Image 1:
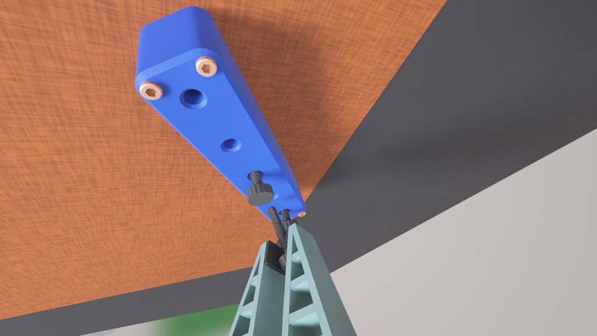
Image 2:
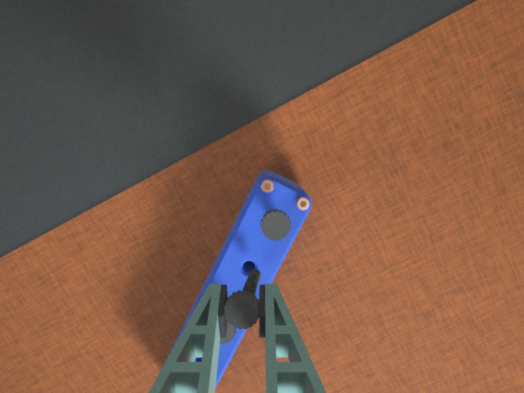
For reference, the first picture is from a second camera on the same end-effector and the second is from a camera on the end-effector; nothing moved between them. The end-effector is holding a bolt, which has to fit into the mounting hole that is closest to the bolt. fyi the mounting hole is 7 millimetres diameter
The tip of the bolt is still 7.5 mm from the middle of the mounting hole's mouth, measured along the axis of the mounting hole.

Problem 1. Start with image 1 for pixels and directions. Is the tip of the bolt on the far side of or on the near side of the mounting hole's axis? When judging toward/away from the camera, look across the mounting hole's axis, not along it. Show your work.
Image 1: leading end at (271, 208), mounting hole at (272, 196)
Image 2: leading end at (255, 274), mounting hole at (248, 268)
Let g be the gap along the axis, d the offset away from image 1's camera, and s the offset to the right in image 1
s ≈ -2.9 mm
In image 1 it looks 7.5 mm out along the axis: 0.88 g + 0.48 d = 7.5
In image 2 it looks 2.8 mm out along the axis: 0.37 g - 0.78 d - 0.51 s = 2.8
Solving: g = 7.5 mm, d = 1.9 mm
Answer: far side

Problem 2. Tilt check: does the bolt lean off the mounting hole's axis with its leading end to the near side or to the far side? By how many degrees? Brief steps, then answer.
If it were straight, the bolt would be seen about 64° from end-on
It's seen about 59° from end-on
Its back end leans 64 - 59 = 5° to the near side, so its leading end points to the far side
Answer: far side, 5°

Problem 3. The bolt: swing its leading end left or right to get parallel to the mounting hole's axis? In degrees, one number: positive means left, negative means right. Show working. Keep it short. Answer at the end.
Leading end at (271, 208)
20 mm back along its center line: (281, 235)
If it were straight, that would be at (279, 237)
The difference has a component of 3.3 px right
At about 1.65 px/mm, that's 3.3 / 1.65 = 2.0 mm
Its back end leans asin(2.0 / 20) = 6° that way, so its leading end points left
Answer: -6
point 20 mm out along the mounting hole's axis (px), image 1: (280, 223)
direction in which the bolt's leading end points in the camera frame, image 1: [-0.39, -0.70, 0.59]
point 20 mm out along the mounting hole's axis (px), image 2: (247, 283)
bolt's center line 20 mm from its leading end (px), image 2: (248, 291)
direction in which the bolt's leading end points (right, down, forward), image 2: [0.13, -0.16, 0.98]
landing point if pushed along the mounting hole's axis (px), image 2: (255, 268)
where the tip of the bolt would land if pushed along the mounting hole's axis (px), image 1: (268, 199)
